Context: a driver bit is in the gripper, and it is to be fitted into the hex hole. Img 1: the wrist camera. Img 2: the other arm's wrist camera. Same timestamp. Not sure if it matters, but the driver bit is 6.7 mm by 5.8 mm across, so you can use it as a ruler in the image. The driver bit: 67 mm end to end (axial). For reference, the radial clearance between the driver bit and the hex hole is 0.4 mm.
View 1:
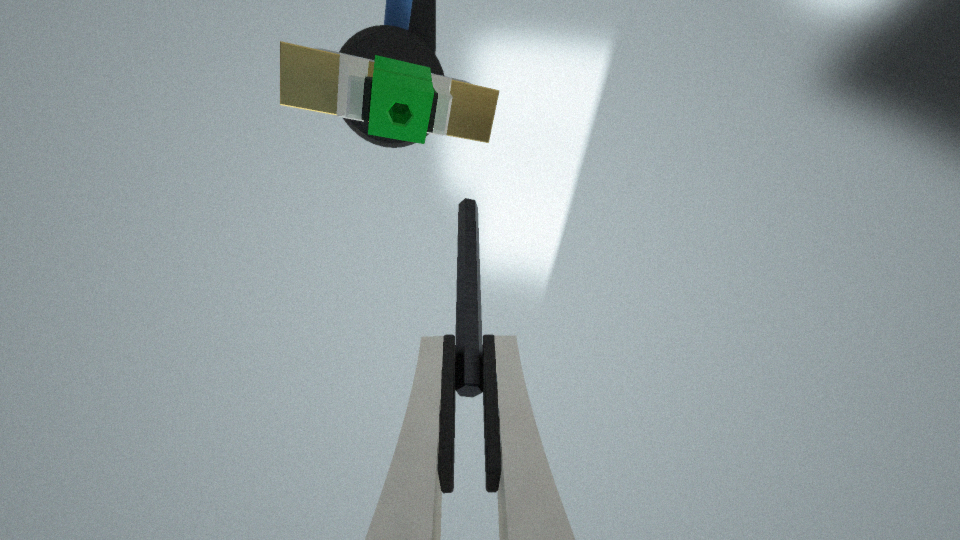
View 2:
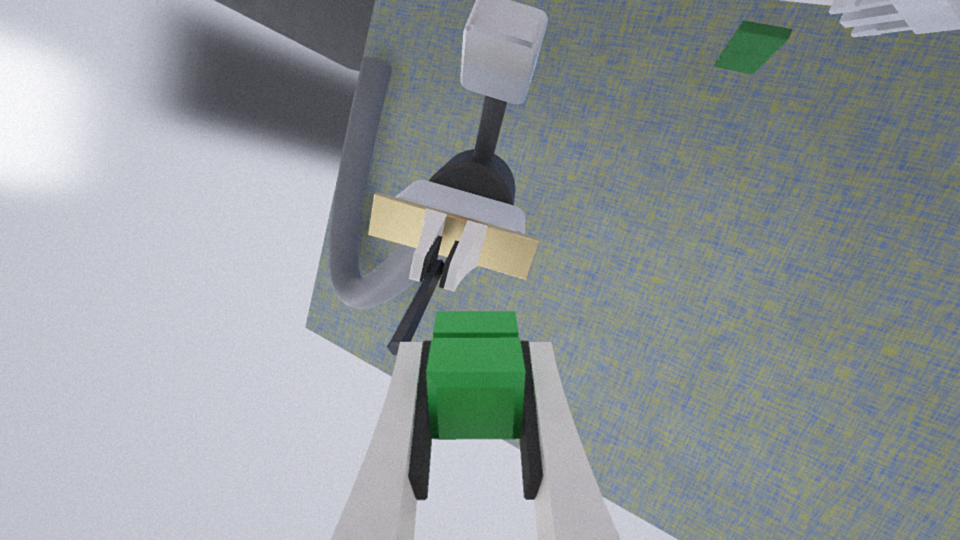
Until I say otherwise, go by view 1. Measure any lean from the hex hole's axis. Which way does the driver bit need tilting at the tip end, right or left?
Left
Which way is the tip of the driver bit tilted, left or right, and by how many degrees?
Right, 7 degrees
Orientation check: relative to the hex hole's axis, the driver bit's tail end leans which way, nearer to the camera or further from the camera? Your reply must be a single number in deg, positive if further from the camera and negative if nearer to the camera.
0
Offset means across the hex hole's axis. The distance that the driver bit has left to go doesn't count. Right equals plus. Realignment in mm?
-18.4 mm
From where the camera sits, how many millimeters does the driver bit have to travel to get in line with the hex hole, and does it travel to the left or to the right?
18.4 mm, to the left
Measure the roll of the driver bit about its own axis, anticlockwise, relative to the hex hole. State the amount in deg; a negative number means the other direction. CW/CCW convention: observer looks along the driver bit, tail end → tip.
1
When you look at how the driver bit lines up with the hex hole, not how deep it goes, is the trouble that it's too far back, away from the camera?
Yes
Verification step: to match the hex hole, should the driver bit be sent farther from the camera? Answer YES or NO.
NO
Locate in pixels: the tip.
(468, 205)
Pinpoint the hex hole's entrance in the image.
(400, 114)
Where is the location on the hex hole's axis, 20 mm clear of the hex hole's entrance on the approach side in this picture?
(400, 145)
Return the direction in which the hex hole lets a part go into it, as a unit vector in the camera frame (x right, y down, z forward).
[-0.14, -0.71, 0.69]
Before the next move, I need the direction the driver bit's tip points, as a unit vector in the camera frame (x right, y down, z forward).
[-0.02, -0.72, 0.69]
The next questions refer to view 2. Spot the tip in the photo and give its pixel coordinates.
(396, 348)
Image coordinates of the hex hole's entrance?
(475, 341)
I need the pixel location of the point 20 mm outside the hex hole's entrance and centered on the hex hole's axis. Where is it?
(475, 300)
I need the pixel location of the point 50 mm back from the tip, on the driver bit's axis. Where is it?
(431, 280)
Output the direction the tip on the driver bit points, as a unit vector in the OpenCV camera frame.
[-0.11, 0.40, -0.91]
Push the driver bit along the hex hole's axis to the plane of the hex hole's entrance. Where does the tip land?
(383, 394)
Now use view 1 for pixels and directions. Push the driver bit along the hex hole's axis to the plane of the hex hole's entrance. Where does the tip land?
(461, 172)
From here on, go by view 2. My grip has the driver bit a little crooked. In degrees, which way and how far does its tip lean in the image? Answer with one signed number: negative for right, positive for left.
7°
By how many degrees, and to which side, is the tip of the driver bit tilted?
7° to the left
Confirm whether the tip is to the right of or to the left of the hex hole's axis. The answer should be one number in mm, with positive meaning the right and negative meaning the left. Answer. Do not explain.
-21.0
